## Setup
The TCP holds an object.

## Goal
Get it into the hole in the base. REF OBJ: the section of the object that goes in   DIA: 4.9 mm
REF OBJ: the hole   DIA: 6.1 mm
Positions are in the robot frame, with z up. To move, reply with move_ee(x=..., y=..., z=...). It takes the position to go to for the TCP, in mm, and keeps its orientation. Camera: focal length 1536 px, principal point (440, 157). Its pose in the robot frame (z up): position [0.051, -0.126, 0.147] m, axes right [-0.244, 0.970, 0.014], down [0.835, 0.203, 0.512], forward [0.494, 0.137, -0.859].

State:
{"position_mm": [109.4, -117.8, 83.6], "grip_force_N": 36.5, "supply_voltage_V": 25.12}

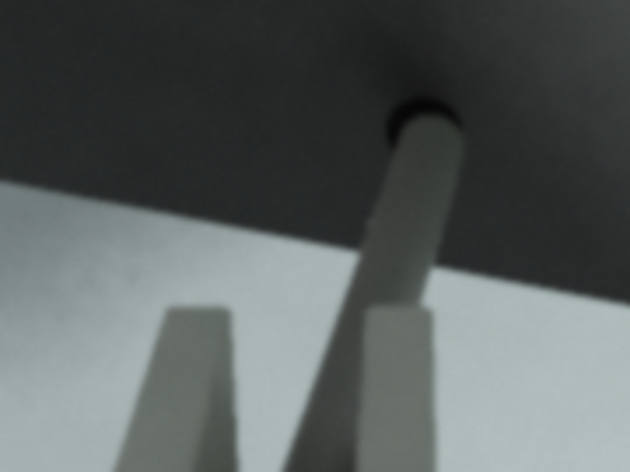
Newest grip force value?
36.5 N
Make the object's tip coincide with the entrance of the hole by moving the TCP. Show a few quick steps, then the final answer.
Now at [109.4, -117.8, 83.6]
Move by [0.2, -0.7, -2.0]
x: 109.4 + 0.2 = 109.6
y: -117.8 - 0.7 = -118.5
z: 83.6 - 2.0 = 81.6
=> move_ee(x=109.6, y=-118.5, z=81.6)
